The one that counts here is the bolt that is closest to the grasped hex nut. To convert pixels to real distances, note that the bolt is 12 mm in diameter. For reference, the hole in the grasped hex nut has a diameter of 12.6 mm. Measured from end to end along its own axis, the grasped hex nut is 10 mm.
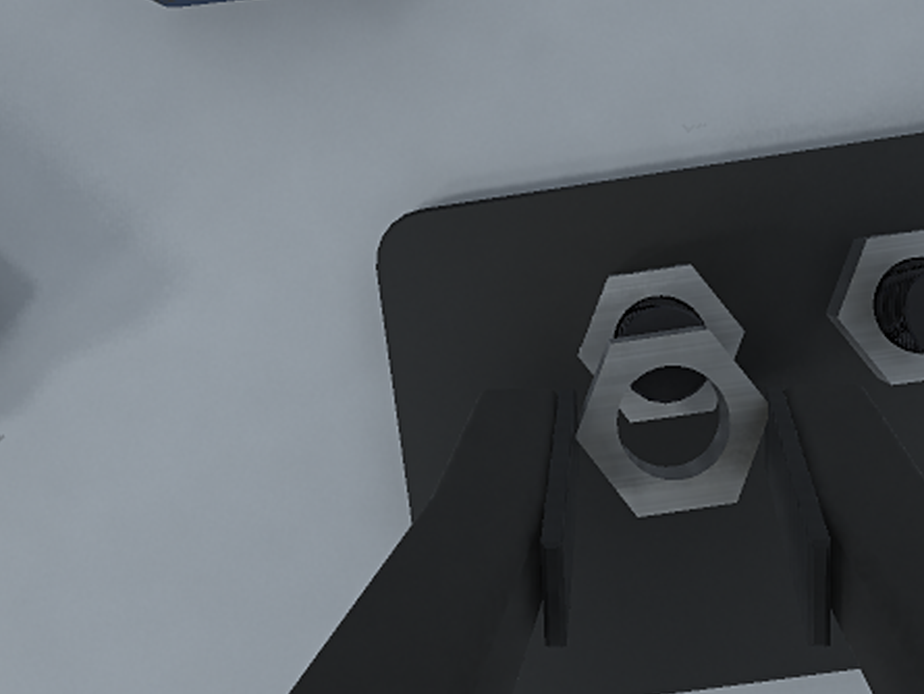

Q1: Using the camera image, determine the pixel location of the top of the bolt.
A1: [666, 354]

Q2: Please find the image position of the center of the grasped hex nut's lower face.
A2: [666, 413]

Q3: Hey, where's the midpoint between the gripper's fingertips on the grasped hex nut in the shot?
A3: [670, 429]

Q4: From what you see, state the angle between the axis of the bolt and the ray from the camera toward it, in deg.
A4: 5

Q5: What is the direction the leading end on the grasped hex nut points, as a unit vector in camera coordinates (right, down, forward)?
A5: [0.02, 0.09, 1.00]

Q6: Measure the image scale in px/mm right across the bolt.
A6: 8.4

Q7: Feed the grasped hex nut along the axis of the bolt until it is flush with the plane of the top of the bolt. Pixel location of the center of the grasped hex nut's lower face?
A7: [666, 412]

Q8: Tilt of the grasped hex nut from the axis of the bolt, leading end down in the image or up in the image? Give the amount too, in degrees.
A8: 1° down

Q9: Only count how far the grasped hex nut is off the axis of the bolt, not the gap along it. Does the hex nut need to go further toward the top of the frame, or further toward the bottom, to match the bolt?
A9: Further toward the top

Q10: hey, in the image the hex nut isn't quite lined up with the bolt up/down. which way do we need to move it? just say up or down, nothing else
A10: up

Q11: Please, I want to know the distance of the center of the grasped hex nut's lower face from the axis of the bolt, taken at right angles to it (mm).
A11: 6.9
